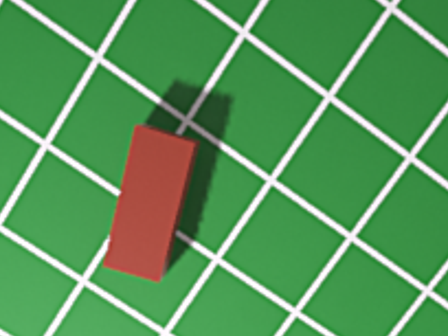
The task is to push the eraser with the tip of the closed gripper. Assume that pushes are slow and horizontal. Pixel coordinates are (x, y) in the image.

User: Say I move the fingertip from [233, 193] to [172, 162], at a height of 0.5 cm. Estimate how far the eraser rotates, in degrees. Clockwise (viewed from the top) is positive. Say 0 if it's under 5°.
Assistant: -35
